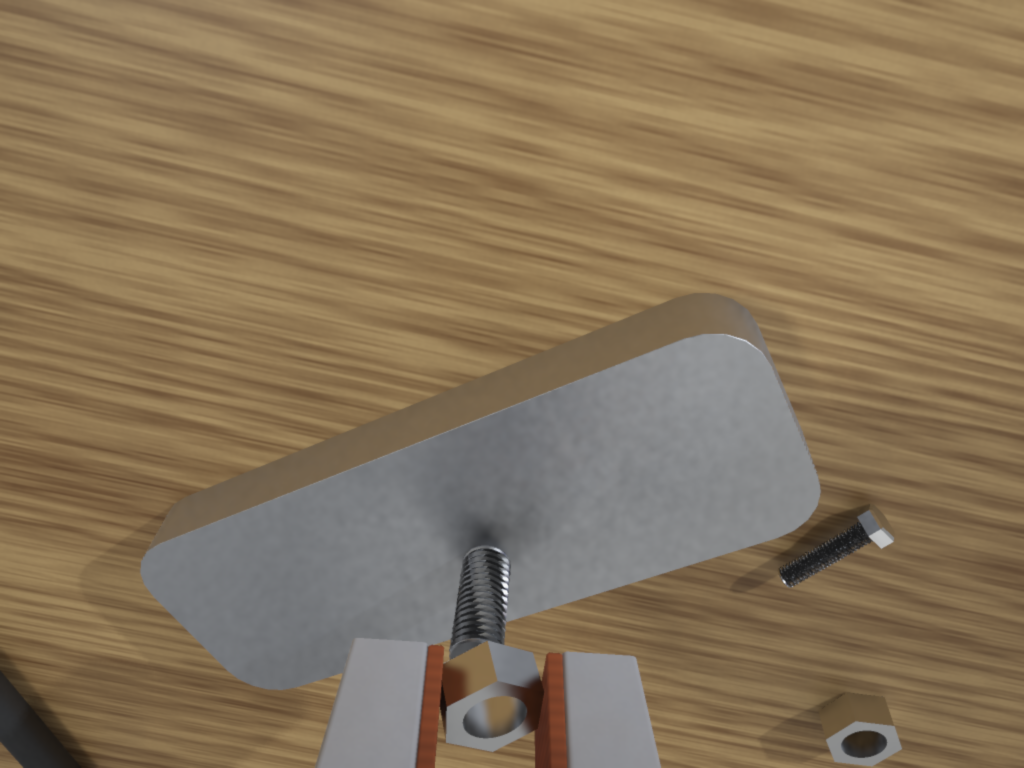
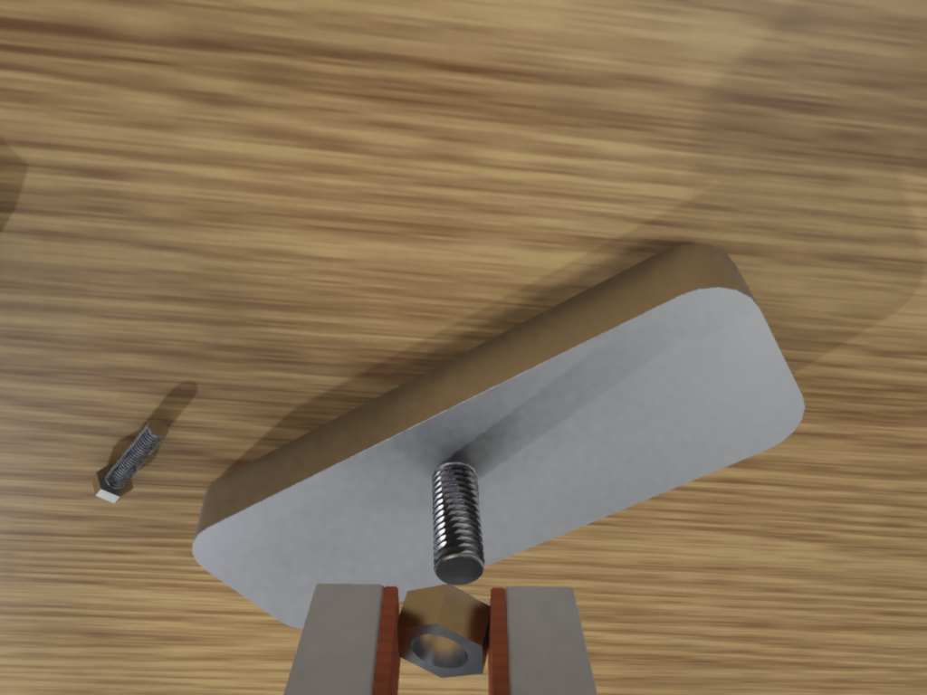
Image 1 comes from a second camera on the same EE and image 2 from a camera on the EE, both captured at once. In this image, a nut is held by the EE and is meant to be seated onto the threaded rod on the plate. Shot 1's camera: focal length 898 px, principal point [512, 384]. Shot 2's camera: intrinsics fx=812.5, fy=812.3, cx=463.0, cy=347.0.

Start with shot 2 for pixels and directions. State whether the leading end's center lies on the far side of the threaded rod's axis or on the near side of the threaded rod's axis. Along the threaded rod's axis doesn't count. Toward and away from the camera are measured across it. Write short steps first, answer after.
Shot 2: leading end at [450, 611], threaded rod at [459, 571]
Shot 1: leading end at [485, 675], threaded rod at [475, 659]
Let g be the gap along the axis, d the offset away from shot 2's camera, and s the offset to the right in shot 2
s ≈ -1.7 mm
In shot 2 it looks 5.7 mm out along the axis: 0.82 g + 0.58 d = 5.7
In shot 1 it looks 2.0 mm out along the axis: 0.77 g - 0.63 d + 0.02 s = 2.0
Solving: g = 5.0 mm, d = 2.8 mm
=> far side

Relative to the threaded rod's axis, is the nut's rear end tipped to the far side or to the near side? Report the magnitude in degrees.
0°

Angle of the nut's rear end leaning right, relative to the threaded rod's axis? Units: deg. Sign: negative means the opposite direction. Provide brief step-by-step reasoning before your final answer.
Leading end at [450, 611]
10 mm back along its center line: [433, 672]
If it were straight, that would be at [453, 673]
The difference has a component of 19.3 px left
At about 7.06 px/mm, that's 19.3 / 7.06 = 2.7 mm
Its rear end leans asin(2.7 / 10) = 16° that way, so its leading end points right
=> -16
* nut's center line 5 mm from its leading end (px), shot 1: [492, 706]
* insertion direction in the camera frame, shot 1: [0.06, -0.55, 0.83]
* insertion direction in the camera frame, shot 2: [-0.05, -0.63, 0.77]
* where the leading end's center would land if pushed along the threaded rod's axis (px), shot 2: [449, 582]
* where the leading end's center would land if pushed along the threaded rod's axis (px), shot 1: [488, 646]
